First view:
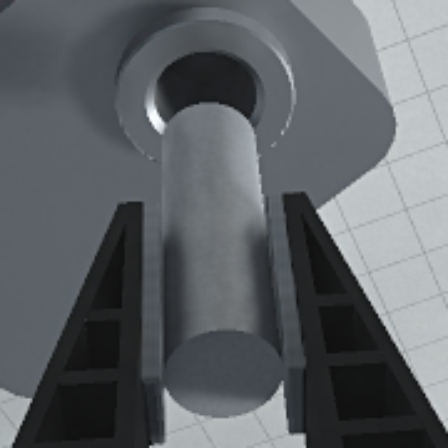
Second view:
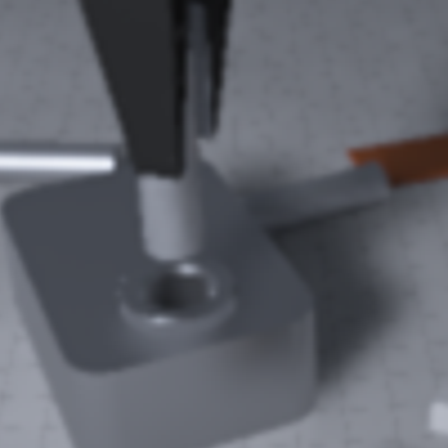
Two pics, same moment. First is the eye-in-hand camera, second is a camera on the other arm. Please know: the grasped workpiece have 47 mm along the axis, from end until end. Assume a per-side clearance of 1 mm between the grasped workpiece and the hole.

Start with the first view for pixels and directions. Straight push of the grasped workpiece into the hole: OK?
Yes. It's lined up and straight, so push it straight in.
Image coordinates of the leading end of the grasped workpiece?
(208, 143)
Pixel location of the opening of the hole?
(205, 101)
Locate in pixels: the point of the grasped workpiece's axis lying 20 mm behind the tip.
(214, 228)
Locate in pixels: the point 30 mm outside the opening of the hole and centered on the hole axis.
(213, 222)
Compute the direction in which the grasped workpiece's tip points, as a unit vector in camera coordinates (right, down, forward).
[-0.11, -0.57, 0.81]
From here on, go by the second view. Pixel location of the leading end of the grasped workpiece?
(174, 243)
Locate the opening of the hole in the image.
(178, 286)
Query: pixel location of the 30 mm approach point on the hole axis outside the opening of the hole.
(168, 170)
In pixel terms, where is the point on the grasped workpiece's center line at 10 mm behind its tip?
(171, 205)
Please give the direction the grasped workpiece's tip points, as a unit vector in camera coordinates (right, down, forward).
[0.01, 0.87, 0.50]
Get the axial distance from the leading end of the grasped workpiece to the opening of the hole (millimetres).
11.5
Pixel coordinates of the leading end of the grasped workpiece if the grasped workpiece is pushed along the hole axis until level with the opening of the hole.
(178, 286)
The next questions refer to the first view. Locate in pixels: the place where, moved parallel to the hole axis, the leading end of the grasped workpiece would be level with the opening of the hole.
(205, 100)
